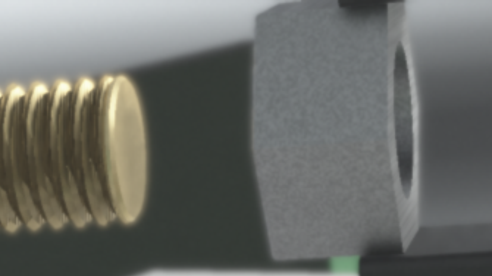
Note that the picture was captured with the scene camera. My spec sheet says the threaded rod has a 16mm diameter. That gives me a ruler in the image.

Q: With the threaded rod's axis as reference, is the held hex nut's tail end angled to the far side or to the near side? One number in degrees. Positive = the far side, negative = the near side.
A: 0.0

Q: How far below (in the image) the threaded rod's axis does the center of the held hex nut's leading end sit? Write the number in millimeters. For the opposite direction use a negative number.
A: -1

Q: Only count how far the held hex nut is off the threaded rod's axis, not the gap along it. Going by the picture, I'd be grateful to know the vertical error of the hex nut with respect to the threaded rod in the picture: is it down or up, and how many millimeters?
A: Up, 1 mm

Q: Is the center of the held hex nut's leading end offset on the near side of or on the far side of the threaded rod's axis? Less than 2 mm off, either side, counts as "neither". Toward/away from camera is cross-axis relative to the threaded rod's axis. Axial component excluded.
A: Far side

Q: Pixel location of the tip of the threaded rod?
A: x=130, y=148

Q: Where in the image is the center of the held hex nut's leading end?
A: x=274, y=129

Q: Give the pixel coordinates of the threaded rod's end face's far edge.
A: x=145, y=147

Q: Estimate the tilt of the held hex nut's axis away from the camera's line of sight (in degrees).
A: 80.5°

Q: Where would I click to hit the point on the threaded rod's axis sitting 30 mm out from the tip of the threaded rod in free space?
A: x=420, y=126

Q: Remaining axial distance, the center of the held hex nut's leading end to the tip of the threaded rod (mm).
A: 14 mm

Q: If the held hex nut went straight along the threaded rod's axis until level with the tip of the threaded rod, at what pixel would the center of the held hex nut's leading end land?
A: x=147, y=139
